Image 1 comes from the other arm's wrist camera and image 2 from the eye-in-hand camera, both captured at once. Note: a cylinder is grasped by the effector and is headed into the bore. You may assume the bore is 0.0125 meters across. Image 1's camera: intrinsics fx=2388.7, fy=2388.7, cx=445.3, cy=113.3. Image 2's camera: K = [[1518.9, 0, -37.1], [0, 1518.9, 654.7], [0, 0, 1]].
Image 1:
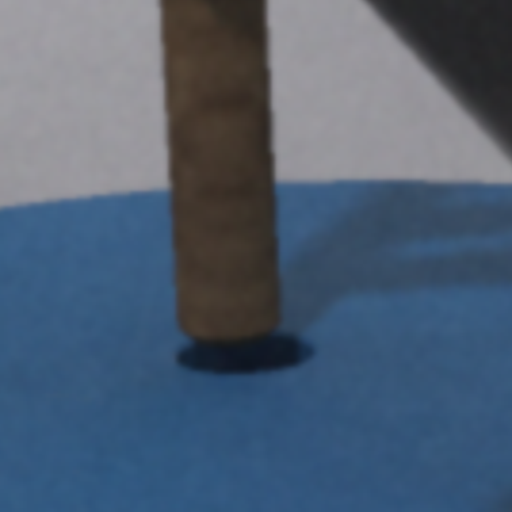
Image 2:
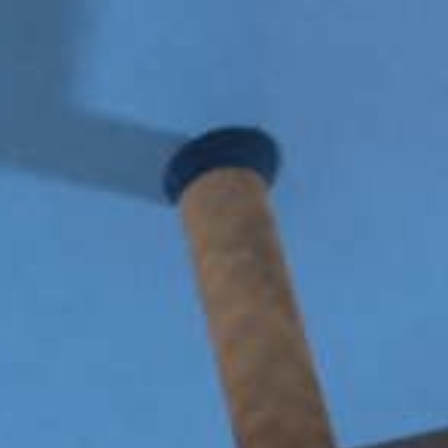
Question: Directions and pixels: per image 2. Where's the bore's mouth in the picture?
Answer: [222, 172]

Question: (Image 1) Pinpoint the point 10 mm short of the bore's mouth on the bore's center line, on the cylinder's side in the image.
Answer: [240, 244]

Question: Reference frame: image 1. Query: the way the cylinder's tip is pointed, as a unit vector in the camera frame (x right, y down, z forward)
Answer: [0.03, 0.98, 0.21]

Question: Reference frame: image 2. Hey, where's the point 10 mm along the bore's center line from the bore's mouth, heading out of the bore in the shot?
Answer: [241, 243]

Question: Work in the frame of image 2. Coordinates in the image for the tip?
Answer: [219, 191]

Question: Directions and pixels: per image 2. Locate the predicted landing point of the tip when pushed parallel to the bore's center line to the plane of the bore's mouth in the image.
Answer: [216, 181]

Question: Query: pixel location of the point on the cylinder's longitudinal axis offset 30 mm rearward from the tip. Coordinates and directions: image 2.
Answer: [278, 418]

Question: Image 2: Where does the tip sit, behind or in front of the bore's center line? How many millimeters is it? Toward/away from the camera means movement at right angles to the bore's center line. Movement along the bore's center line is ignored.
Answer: Behind, 1.1 mm

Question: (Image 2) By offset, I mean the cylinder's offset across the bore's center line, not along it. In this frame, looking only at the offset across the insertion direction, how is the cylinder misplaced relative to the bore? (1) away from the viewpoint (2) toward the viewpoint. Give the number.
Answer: 1

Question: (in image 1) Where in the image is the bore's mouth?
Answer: [245, 351]

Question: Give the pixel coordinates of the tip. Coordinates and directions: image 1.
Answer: [230, 336]

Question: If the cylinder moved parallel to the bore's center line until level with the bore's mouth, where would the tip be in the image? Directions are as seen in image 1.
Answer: [230, 350]
